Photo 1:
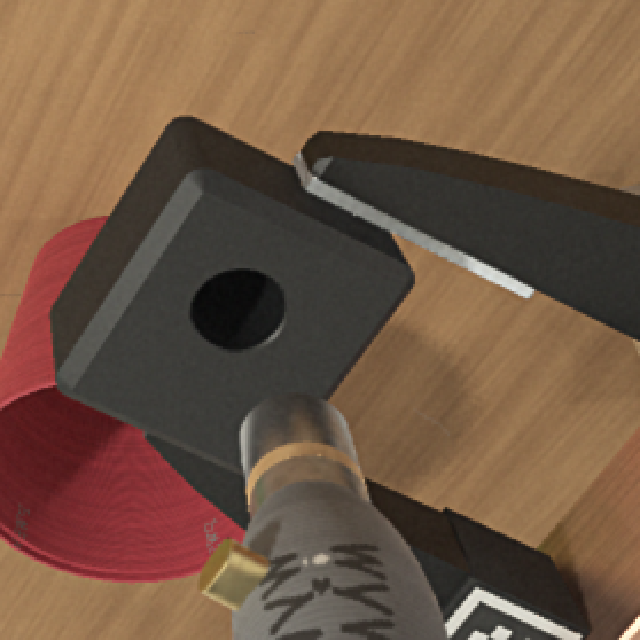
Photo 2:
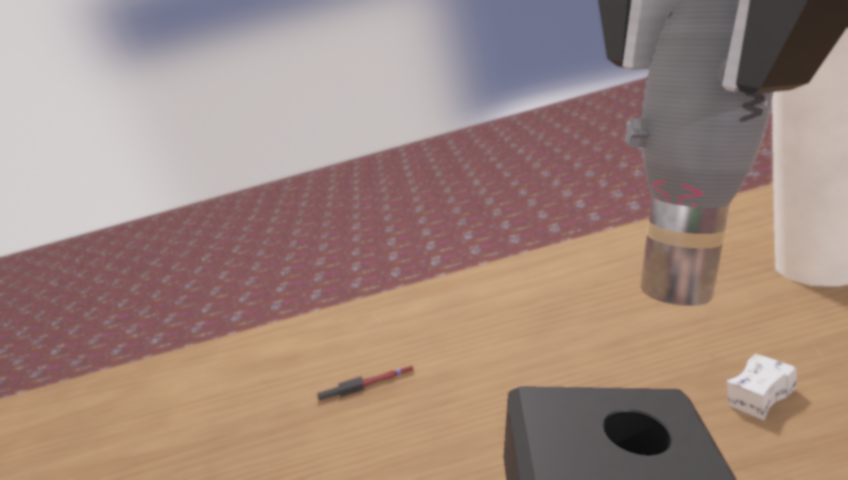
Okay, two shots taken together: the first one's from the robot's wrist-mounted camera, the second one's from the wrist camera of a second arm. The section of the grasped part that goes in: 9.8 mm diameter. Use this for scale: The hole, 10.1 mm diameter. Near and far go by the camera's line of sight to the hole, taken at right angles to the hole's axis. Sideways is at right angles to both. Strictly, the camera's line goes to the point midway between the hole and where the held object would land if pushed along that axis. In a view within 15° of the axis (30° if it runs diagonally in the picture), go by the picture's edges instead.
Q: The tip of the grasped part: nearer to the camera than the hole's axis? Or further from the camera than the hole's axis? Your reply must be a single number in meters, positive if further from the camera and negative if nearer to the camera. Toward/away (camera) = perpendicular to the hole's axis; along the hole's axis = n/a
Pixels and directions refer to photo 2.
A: 0.0012
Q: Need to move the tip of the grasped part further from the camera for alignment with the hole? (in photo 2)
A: no
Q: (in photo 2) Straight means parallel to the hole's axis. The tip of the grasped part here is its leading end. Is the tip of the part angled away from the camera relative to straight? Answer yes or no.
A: no
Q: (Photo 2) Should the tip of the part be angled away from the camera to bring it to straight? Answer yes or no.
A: yes
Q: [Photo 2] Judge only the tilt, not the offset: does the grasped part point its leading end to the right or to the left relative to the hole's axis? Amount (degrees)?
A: right, 2°
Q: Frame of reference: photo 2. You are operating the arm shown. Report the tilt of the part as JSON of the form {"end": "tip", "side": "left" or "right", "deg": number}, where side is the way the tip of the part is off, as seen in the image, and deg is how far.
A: {"end": "tip", "side": "right", "deg": 2}
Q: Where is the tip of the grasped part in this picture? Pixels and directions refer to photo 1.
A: x=294, y=437
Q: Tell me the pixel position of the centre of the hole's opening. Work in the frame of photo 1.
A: x=238, y=311
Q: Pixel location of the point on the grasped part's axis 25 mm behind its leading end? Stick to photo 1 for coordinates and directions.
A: x=335, y=625
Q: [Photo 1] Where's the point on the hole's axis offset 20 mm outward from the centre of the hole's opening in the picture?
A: x=275, y=422
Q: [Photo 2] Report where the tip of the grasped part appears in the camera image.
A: x=675, y=292
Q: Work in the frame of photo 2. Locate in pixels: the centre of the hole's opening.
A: x=637, y=431
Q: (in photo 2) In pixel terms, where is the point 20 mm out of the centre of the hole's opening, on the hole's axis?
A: x=657, y=323
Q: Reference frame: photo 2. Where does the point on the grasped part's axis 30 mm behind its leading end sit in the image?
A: x=709, y=74
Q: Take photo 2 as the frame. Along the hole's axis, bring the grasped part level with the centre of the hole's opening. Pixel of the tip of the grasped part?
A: x=648, y=429
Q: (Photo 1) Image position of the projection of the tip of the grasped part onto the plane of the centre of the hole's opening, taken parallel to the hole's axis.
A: x=244, y=295
